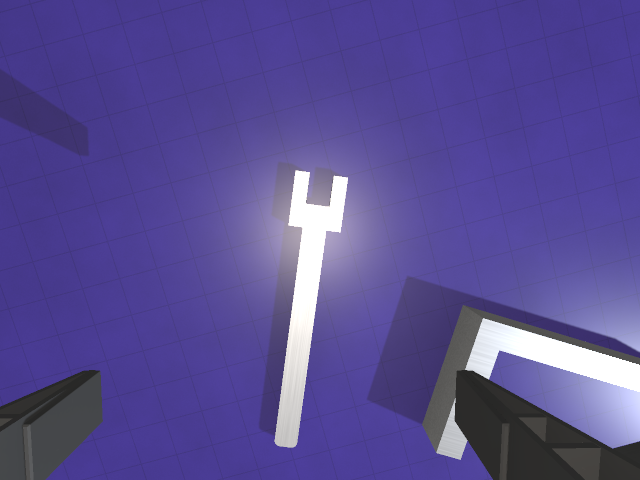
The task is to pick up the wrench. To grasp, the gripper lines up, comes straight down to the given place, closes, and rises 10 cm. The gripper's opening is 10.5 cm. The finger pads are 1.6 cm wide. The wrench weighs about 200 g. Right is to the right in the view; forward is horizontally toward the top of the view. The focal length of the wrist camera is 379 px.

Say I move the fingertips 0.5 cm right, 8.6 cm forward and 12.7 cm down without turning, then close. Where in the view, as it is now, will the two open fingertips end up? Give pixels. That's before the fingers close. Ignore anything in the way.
(219, 156) and (391, 158)

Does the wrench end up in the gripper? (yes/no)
no
